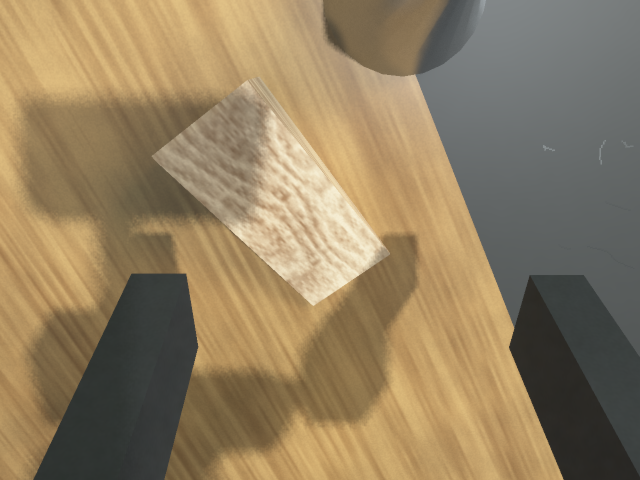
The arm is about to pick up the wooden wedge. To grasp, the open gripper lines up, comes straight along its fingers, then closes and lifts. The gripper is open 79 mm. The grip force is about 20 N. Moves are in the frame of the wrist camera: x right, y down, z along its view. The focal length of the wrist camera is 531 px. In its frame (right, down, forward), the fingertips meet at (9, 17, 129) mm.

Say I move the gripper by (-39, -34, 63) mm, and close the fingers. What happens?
A finger hits the wooden wedge on the way in.

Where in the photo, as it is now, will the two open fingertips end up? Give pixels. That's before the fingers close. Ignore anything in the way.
(127, 191) and (346, 192)

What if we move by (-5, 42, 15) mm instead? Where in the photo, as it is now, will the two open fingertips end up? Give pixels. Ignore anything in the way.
(189, 457) and (481, 458)

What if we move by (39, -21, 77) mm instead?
(341, 230) and (544, 231)

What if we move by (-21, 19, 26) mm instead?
(143, 361) and (414, 362)

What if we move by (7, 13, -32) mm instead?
(187, 403) and (619, 404)

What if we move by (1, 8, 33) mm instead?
(223, 320) and (481, 320)

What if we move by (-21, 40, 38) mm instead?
(156, 419) and (407, 419)
